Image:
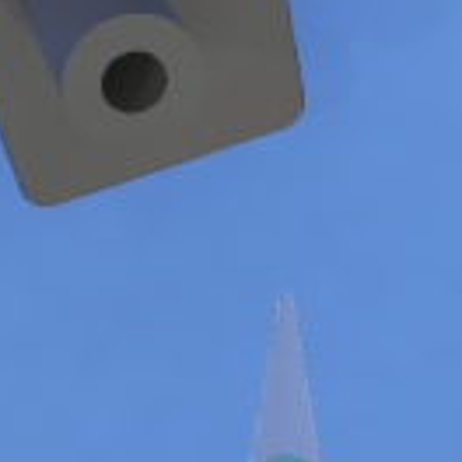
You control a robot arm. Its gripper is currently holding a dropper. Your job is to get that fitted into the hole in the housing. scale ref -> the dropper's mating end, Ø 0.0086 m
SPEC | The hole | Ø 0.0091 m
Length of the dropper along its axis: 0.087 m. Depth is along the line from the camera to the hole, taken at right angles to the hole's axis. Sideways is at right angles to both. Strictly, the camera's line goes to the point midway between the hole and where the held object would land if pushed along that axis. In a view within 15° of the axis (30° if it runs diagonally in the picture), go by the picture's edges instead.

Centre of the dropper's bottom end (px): [285, 296]
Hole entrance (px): [134, 82]
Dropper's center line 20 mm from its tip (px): [284, 390]
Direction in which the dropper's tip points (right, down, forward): [-0.01, -0.60, 0.80]
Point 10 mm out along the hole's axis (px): [153, 116]
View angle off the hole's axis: 29 degrees
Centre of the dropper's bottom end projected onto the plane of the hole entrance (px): [236, 213]
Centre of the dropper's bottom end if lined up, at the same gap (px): [178, 161]
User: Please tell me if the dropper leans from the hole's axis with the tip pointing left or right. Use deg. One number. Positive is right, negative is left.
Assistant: 18
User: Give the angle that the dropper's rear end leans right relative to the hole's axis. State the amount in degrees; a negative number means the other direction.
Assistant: -18
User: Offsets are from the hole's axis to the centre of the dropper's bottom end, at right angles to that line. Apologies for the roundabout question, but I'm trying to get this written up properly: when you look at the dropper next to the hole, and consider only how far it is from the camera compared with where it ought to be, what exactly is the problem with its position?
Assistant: It's too far from the camera
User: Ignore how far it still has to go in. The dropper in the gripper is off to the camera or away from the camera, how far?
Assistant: Away from the camera, 27.2 mm.
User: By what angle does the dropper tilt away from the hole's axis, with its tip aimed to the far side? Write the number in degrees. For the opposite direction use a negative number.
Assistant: 9
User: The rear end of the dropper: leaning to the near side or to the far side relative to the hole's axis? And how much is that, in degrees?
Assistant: 9 degrees to the near side
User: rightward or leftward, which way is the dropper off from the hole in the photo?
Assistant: rightward
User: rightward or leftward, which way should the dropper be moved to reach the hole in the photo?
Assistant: leftward
